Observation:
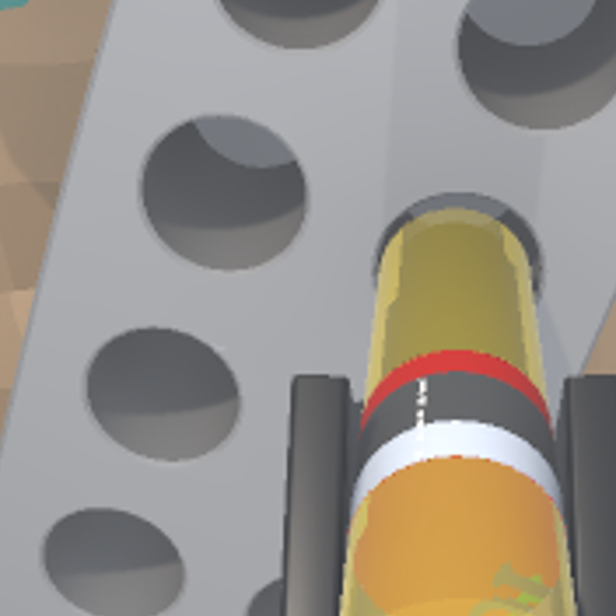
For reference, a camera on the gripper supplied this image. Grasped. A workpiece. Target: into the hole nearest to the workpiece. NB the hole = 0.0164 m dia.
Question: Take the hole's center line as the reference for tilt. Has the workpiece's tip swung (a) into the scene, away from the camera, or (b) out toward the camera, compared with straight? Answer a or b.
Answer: a

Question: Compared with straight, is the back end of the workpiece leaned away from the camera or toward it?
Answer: Toward the camera
